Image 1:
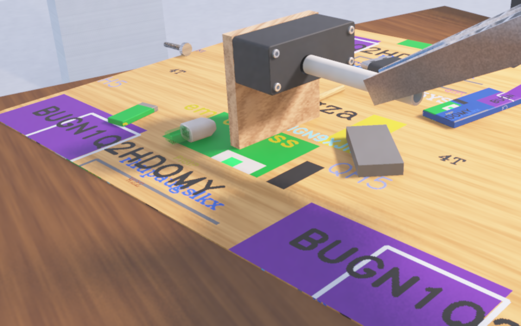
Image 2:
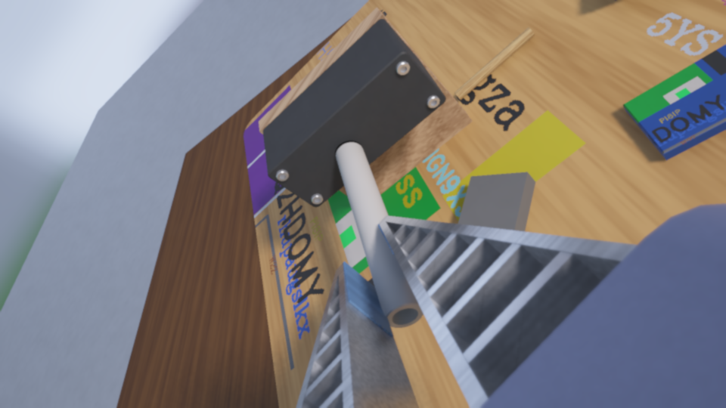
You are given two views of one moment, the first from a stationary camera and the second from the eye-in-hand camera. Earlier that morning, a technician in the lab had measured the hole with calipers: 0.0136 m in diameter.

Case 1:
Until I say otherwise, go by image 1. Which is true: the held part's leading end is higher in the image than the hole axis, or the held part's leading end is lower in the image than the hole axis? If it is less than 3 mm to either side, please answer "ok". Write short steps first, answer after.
Tip at [309, 64], hole at [307, 64]
Gap along the axis ≈ 2.2 mm
Pushed straight in, it lands at [307, 63]
Its miss has a component of 1.0 px up in the image
Scale that way ≈ 1.46 px/mm
Offset = 1.0 / 1.46 = 0.7 mm
=> ok
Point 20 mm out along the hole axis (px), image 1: [328, 70]
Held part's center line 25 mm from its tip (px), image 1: [336, 72]
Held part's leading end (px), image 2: [349, 154]
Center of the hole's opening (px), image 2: [349, 152]
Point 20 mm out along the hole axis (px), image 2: [357, 178]
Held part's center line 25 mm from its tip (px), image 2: [361, 188]
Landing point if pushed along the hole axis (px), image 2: [348, 151]
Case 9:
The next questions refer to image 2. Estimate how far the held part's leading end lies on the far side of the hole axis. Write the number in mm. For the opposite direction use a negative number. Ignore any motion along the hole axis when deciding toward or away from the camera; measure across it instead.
-0.7
